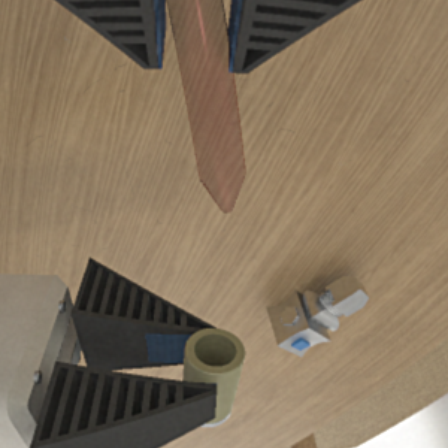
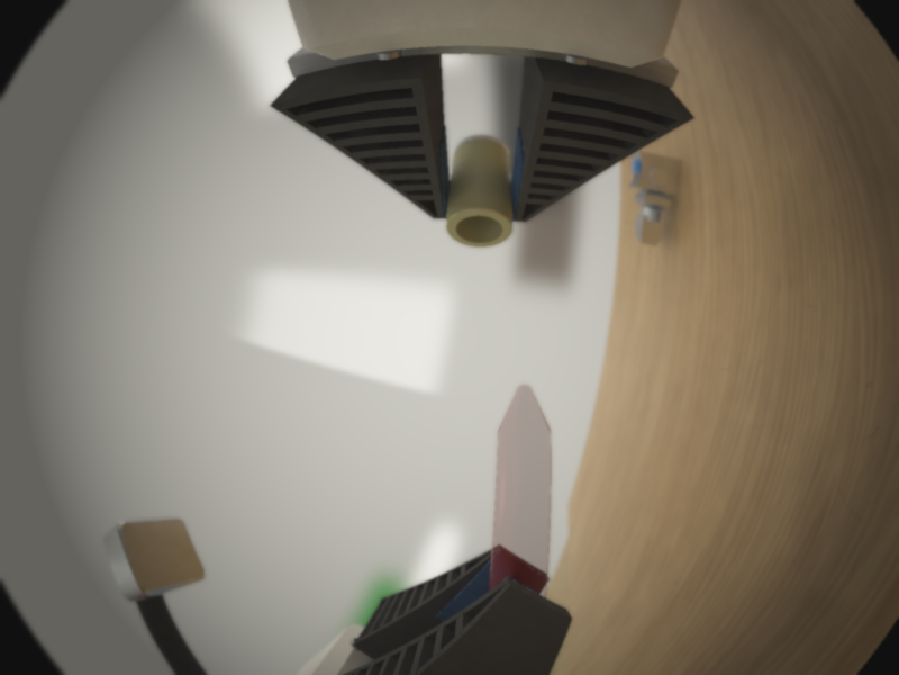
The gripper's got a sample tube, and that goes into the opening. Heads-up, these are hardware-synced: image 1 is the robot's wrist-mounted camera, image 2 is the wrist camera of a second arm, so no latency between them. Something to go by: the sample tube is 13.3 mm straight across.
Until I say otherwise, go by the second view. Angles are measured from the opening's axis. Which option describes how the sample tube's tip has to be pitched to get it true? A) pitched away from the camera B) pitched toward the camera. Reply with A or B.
B

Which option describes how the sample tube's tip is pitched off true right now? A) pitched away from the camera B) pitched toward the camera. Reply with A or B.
A
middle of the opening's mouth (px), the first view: (215, 349)
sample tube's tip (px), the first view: (227, 210)
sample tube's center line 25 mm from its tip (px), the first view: (216, 131)
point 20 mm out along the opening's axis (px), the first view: (221, 309)
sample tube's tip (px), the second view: (524, 386)
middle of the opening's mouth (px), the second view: (479, 230)
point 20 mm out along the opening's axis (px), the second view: (477, 287)
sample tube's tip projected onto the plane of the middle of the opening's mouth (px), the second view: (521, 231)
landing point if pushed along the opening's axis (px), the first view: (213, 322)
